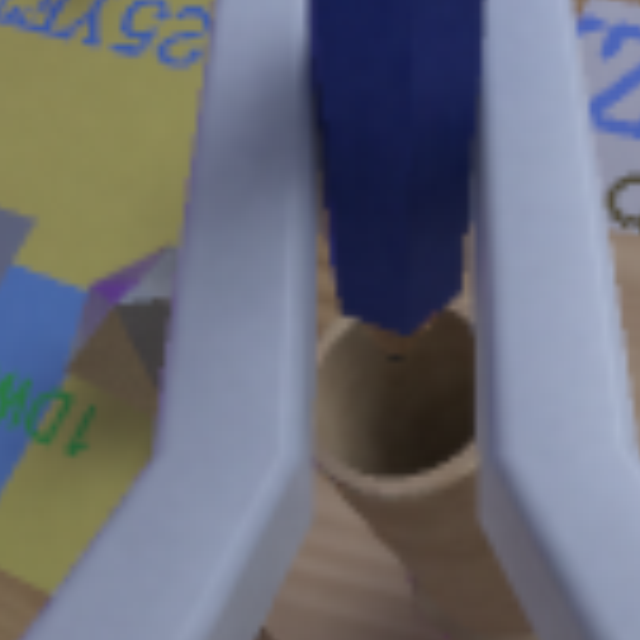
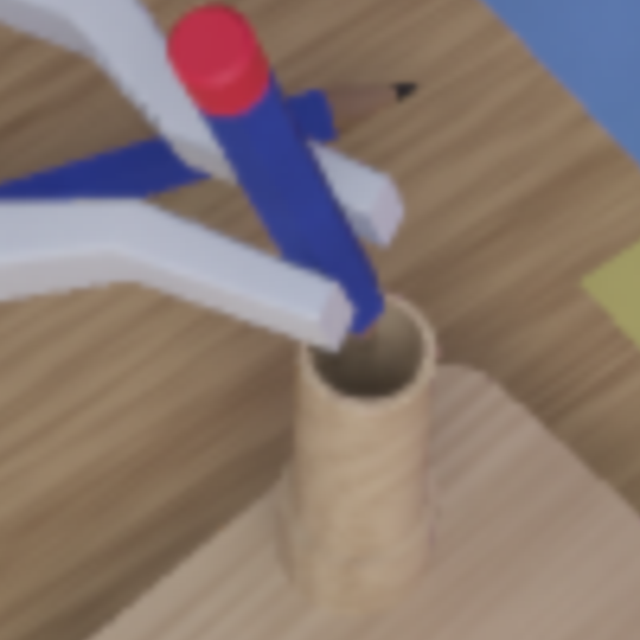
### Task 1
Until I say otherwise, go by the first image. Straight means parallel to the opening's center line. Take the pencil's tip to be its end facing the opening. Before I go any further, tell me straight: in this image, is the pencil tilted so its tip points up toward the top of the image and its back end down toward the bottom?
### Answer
Yes
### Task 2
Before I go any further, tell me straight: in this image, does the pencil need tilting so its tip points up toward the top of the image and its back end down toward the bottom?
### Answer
No
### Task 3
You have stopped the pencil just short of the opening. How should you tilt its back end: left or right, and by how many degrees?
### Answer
Left, 16°
